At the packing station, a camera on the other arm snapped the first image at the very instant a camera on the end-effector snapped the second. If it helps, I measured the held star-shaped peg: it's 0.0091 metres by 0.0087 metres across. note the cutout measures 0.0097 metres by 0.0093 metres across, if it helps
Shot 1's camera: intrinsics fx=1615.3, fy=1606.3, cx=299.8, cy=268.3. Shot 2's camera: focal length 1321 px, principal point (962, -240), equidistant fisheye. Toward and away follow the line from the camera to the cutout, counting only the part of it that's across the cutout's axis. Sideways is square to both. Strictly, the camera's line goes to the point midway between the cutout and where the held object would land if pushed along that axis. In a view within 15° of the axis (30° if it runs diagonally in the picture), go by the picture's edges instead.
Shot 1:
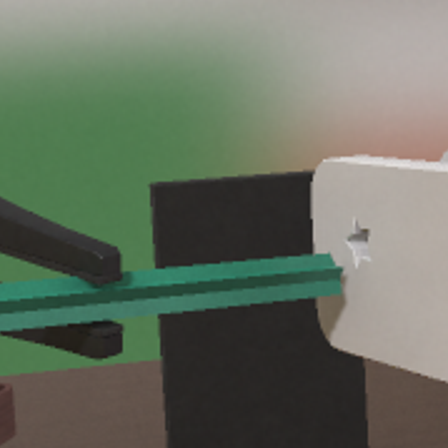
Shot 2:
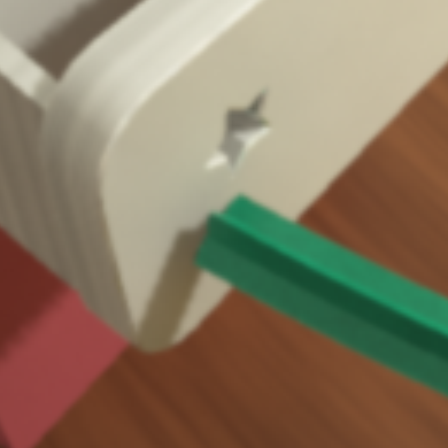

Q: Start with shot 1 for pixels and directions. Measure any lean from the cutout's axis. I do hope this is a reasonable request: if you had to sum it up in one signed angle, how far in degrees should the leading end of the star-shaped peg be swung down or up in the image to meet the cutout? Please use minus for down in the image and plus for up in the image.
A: +2°
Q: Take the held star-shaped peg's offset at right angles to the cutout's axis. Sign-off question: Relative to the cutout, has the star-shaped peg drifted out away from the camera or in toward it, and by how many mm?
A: Out away from the camera, 8.4 mm
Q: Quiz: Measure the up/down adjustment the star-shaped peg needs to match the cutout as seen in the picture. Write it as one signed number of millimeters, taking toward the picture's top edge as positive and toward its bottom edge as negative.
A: +6.0 mm
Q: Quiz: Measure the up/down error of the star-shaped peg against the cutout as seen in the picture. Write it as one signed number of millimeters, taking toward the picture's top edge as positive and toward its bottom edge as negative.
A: -6.0 mm
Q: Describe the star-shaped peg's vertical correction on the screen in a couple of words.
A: Move it up
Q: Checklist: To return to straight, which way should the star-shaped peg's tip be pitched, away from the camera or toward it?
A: The tip should be pitched 6° toward the camera.
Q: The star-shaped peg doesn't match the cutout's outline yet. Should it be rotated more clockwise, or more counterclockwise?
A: It should be rotated more counterclockwise.
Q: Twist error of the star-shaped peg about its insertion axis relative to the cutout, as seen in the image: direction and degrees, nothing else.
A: clockwise 8°
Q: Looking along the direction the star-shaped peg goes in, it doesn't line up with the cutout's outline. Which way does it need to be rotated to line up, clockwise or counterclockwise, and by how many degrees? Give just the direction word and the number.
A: counterclockwise 8
